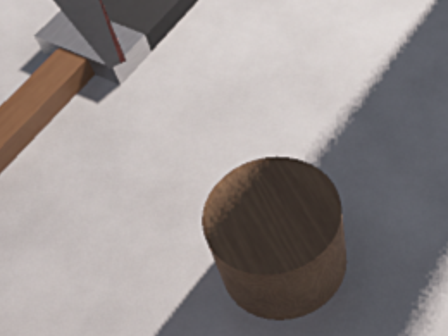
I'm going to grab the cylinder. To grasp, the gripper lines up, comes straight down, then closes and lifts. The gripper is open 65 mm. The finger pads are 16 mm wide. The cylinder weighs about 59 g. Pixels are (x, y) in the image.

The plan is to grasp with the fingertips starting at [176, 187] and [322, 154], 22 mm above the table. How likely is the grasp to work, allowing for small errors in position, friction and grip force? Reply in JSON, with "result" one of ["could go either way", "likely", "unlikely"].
{"result": "unlikely"}
